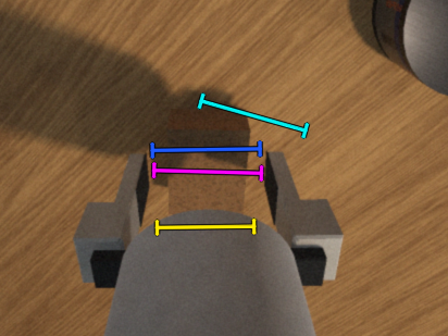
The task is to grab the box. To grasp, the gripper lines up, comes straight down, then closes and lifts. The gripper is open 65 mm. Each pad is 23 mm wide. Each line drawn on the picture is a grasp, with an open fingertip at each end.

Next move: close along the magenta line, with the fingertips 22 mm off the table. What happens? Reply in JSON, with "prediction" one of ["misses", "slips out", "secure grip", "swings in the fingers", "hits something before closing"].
{"prediction": "secure grip"}
